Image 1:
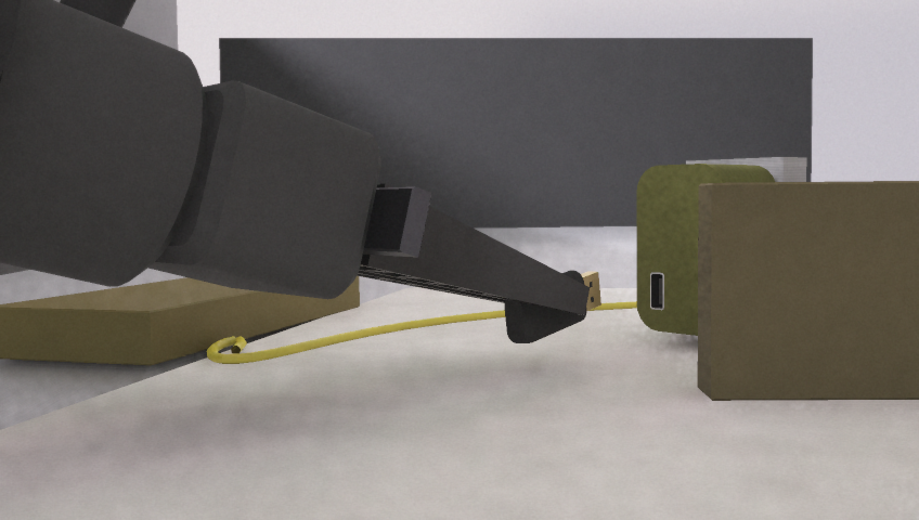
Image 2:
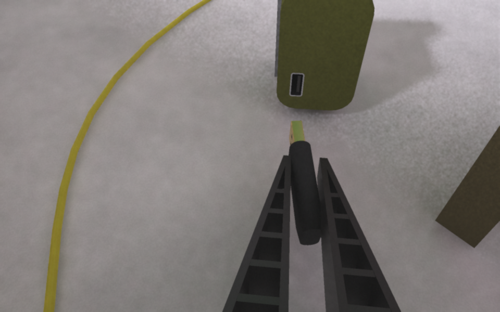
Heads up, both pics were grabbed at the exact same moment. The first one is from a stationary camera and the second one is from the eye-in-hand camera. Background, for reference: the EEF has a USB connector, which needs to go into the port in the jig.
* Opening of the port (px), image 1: [657, 291]
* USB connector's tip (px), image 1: [594, 288]
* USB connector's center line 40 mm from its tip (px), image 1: [528, 314]
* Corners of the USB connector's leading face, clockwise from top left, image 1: [587, 271], [598, 271], [601, 305], [590, 304]
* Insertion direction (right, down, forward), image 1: [0.75, -0.05, 0.66]
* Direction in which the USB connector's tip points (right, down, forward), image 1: [0.63, -0.19, 0.75]
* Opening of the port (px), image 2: [296, 84]
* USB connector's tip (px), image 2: [295, 129]
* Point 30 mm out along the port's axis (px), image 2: [295, 127]
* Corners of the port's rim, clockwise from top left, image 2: [292, 73], [303, 74], [300, 95], [290, 94]
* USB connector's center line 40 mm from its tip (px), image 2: [308, 217]
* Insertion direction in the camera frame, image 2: [0.11, -0.74, 0.66]
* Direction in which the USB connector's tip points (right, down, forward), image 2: [-0.04, -0.83, 0.56]
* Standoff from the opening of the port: 35.2 mm
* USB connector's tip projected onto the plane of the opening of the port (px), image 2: [296, 79]
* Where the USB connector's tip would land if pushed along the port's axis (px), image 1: [656, 281]
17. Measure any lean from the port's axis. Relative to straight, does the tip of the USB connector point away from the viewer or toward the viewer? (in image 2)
toward
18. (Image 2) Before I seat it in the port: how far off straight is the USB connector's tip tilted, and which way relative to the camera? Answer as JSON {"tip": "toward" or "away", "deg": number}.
{"tip": "toward", "deg": 8.4}
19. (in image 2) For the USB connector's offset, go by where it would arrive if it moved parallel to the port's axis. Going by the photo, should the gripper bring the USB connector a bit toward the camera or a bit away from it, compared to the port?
A bit away from the camera, 3.5 mm.
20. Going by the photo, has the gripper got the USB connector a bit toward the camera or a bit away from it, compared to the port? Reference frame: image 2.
A bit toward the camera, 3.5 mm.
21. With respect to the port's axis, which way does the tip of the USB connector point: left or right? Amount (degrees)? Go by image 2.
Left, 8.0°
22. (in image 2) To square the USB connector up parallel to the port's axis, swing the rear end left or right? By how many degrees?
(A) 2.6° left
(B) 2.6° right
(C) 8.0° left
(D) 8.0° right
C
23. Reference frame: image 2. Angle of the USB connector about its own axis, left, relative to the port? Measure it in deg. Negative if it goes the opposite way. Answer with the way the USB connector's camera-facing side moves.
0.2
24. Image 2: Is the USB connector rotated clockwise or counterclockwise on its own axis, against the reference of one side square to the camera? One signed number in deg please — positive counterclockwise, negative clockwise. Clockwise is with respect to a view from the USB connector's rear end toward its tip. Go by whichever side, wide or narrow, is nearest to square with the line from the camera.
-9.6
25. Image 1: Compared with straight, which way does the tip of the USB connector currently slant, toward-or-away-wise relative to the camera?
Away from the camera
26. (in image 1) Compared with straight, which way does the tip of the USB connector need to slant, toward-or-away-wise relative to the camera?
Toward the camera
